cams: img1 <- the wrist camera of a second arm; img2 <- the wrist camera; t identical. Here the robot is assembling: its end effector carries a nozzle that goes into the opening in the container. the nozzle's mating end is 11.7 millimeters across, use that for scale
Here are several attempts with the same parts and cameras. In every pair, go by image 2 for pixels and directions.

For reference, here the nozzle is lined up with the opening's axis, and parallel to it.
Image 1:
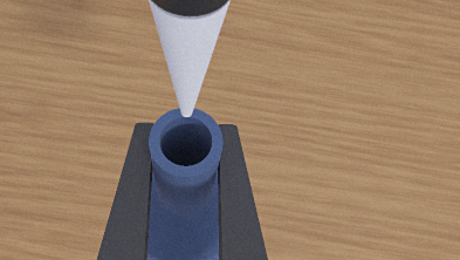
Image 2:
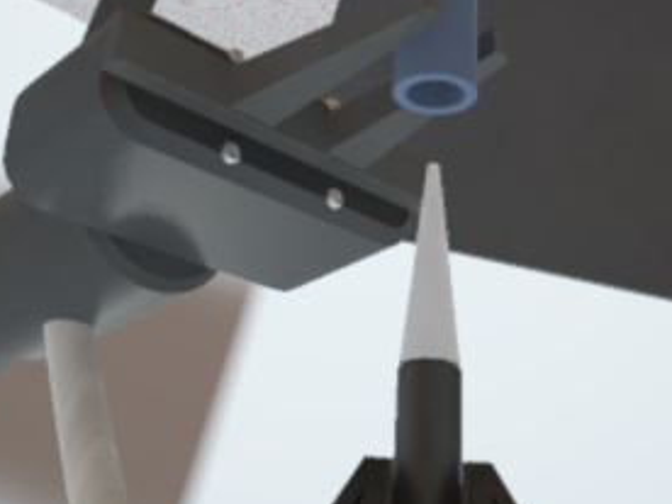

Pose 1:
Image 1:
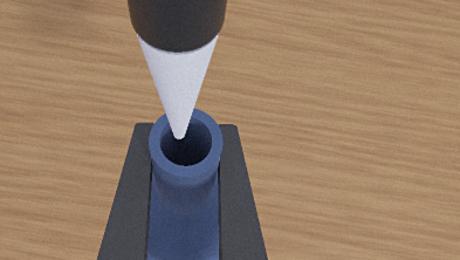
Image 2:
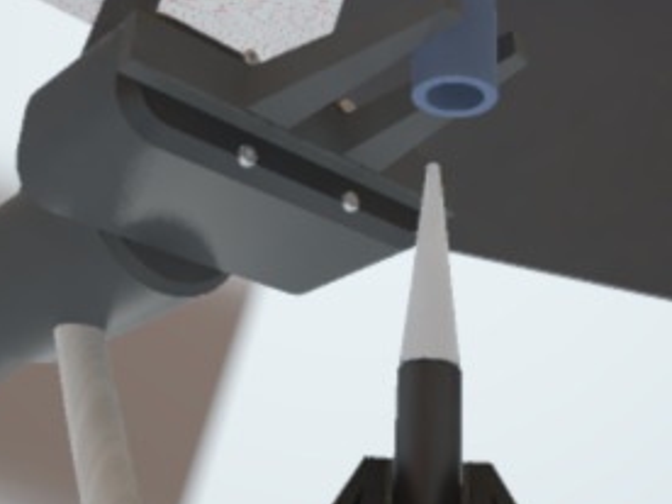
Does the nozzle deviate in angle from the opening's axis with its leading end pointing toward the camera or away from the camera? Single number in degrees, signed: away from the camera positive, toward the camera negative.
0
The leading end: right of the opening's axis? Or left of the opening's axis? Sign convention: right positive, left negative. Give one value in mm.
-4.3
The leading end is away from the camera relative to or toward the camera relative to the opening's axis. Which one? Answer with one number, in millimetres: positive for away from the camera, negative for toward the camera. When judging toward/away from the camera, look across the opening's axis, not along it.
1.7
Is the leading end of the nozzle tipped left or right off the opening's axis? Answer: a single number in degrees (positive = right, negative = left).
0

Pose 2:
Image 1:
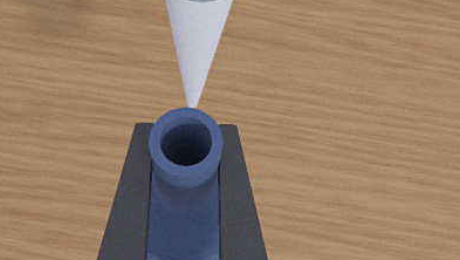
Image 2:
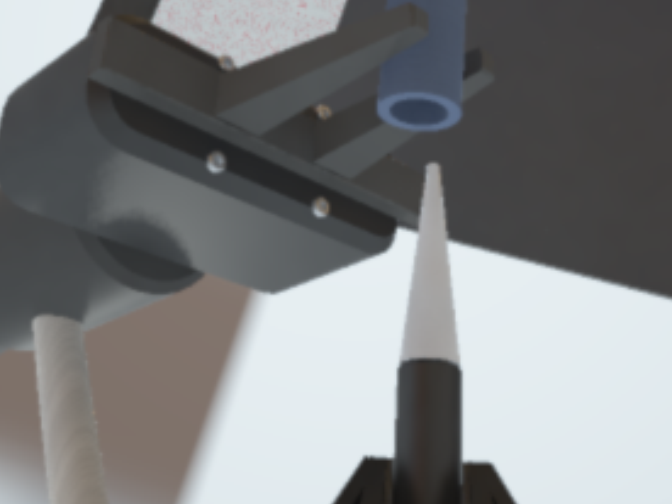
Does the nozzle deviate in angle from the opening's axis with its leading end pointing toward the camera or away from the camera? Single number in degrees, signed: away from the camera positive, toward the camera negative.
1
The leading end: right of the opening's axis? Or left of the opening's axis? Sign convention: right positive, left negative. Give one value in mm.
3.8
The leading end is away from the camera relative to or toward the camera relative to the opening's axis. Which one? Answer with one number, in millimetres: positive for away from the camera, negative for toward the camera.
-1.8
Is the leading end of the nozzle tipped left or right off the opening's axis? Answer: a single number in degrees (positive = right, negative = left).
-2

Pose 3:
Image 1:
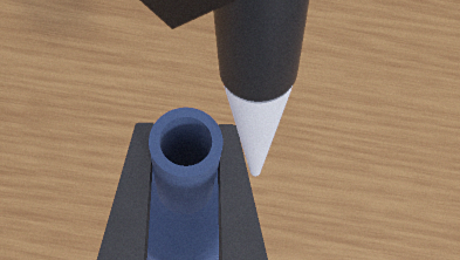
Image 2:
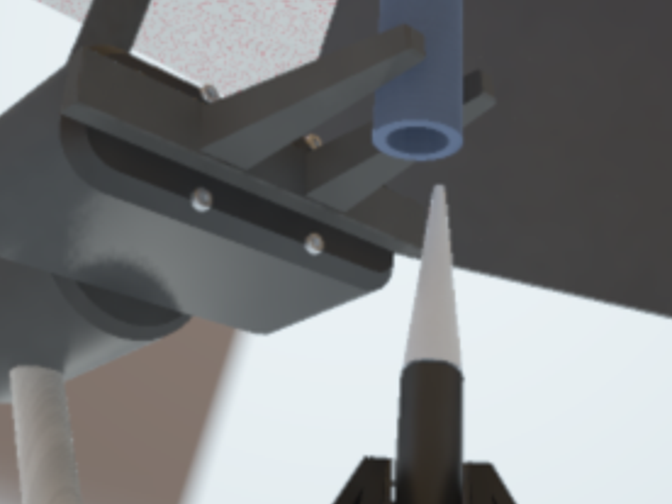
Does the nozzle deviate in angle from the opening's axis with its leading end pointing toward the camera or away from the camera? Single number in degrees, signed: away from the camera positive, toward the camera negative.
9
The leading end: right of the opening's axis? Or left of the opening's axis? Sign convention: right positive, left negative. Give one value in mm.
4.8
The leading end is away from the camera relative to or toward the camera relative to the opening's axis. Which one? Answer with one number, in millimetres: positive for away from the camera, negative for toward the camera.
17.8
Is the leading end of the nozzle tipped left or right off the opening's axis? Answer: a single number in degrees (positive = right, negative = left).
1

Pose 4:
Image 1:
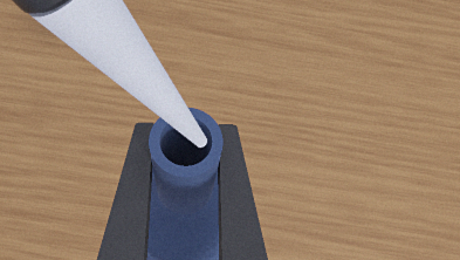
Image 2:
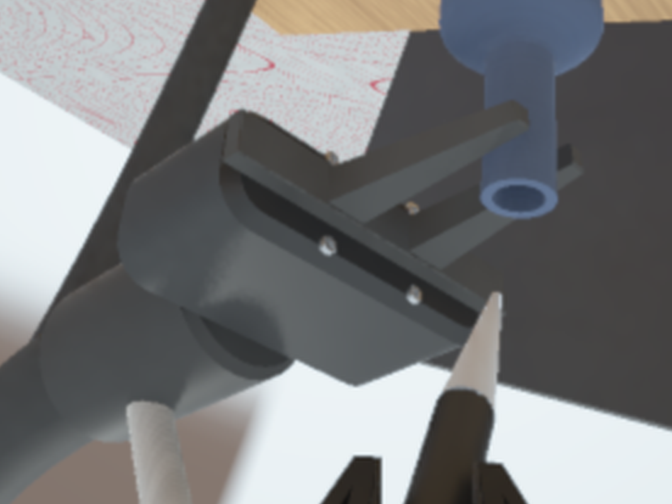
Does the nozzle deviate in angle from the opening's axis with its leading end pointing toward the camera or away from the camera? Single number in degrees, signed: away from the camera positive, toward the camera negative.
31
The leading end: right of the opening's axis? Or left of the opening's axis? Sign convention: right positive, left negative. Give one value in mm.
-5.0
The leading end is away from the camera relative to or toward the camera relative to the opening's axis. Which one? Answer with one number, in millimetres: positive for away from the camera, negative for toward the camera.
7.7
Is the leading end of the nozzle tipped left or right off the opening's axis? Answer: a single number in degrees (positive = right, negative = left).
7

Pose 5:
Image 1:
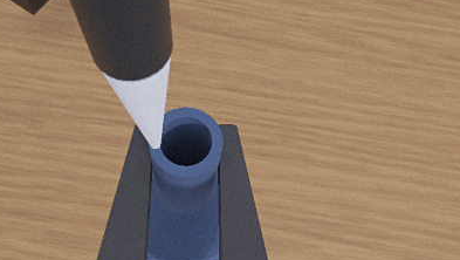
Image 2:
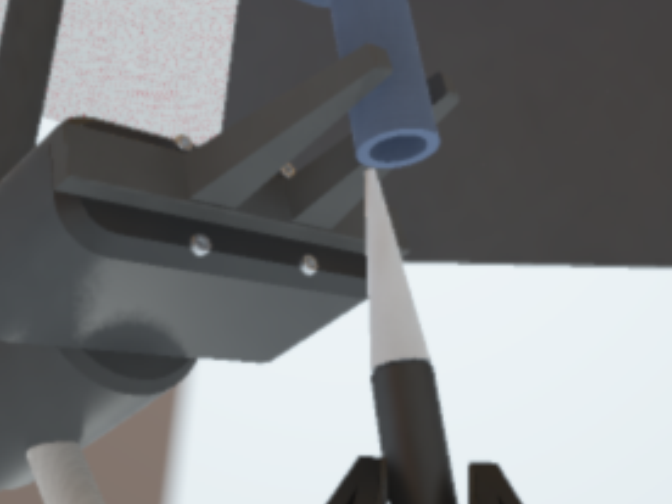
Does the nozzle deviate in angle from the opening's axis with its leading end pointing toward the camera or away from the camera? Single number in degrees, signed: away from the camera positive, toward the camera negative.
1
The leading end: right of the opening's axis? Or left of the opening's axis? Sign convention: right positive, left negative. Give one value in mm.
-6.9
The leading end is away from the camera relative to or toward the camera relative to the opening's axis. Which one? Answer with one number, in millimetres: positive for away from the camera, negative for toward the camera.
-3.6
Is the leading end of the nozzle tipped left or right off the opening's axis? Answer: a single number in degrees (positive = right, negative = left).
1
